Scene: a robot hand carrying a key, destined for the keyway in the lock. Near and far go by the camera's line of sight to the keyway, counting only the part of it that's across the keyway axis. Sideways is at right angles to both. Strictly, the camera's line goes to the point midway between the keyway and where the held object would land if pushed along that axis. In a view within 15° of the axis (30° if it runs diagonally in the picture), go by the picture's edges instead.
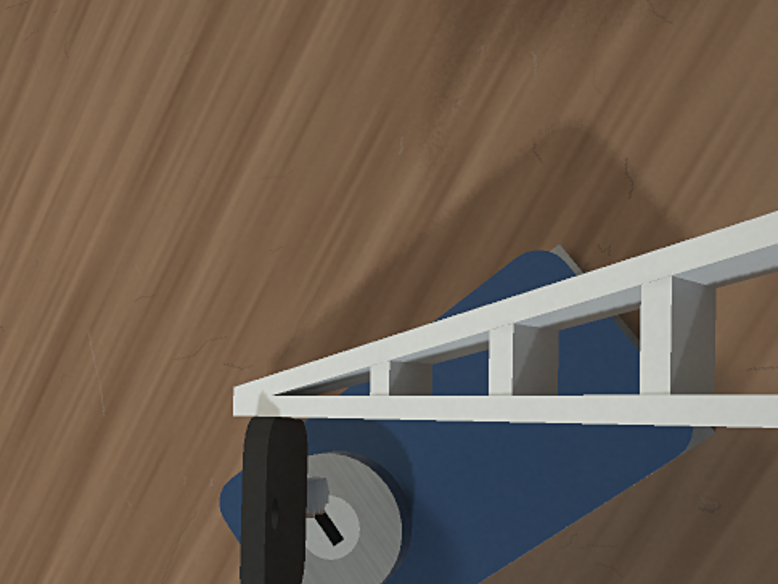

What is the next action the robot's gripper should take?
Swing the key's tail end 8.8 deg to the far side, pivoting on its tip. Twist it 37.2 deg counterclockwise, as seen from its tail end. Shift the key 6 mm toward the bottom of the picture and 10 mm to the far side. Then guide it straight in.
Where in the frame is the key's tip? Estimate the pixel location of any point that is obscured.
(322, 496)
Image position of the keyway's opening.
(328, 527)
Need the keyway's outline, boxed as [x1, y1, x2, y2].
[313, 508, 344, 546]
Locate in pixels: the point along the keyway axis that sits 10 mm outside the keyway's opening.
(311, 534)
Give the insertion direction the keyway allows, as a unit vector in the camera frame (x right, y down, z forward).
[0.45, -0.01, 0.89]
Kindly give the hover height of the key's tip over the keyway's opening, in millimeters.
26 mm
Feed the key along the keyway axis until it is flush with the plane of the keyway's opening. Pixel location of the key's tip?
(366, 484)
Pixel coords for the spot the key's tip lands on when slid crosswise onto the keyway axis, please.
(281, 545)
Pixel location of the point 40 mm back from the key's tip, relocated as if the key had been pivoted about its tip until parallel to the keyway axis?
(223, 525)
